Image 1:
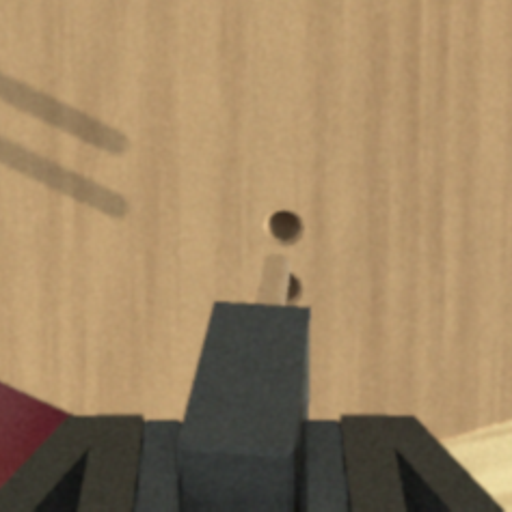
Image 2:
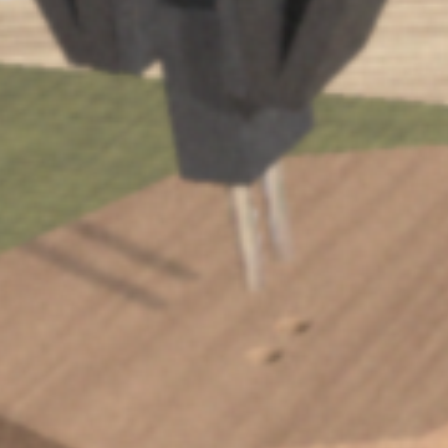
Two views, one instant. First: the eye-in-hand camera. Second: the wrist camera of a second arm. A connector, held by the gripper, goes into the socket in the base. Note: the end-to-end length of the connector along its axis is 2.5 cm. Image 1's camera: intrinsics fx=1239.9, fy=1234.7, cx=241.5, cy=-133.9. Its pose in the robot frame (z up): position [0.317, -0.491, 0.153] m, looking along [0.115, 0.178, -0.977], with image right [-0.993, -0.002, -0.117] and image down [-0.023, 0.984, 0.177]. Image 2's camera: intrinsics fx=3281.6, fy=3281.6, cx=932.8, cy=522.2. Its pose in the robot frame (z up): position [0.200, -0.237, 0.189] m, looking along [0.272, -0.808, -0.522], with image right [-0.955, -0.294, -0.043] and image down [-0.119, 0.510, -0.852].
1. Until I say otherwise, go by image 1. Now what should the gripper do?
It's lined up and straight, so guide it straight in.
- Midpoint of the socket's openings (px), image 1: [283, 258]
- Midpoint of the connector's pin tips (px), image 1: [276, 298]
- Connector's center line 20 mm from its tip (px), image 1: [244, 483]
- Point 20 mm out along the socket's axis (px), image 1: [255, 417]
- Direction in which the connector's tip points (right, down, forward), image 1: [0.12, -0.18, 0.98]
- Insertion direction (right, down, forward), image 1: [0.12, -0.18, 0.98]
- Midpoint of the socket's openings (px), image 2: [279, 340]
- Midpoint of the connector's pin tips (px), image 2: [268, 271]
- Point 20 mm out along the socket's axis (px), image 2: [241, 114]
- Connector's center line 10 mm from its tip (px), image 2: [249, 158]
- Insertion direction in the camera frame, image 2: [0.04, 0.85, 0.52]
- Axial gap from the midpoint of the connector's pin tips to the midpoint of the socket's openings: 6.2 mm
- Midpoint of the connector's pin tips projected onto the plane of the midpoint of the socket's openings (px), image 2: [280, 339]
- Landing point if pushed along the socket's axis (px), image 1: [283, 257]
